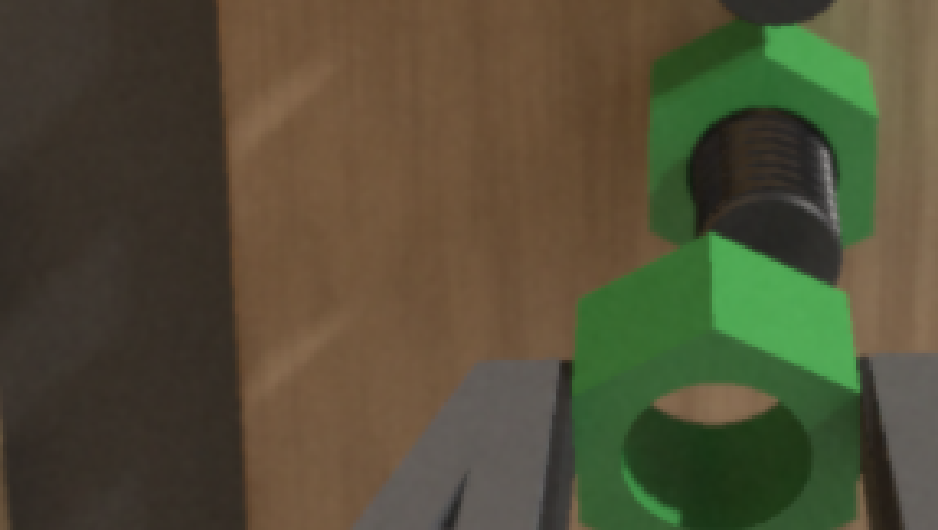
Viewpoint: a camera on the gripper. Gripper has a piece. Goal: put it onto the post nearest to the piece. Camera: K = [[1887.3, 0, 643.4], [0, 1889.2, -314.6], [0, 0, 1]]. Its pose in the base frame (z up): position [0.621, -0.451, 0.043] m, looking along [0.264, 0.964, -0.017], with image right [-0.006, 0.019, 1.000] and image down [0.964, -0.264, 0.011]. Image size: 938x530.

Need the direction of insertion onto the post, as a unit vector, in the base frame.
[0.00, 1.00, 0.00]
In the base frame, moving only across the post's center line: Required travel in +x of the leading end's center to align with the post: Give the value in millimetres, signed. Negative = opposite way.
-1
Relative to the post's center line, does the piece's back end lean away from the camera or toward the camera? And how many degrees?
Away, 6.7°
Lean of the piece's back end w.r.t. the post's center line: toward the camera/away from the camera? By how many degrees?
Away, 6.7°
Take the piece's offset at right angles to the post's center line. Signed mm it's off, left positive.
3 mm
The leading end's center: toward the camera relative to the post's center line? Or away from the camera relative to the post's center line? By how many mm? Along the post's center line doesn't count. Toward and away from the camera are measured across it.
0 mm
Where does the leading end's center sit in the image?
[713, 353]
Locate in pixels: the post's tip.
[769, 261]
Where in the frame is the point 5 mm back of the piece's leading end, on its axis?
[716, 429]
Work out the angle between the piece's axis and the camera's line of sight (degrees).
41.4°
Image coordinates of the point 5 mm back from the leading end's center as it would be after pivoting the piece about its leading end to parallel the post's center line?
[715, 419]
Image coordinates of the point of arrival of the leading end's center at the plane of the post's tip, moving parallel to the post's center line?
[711, 270]
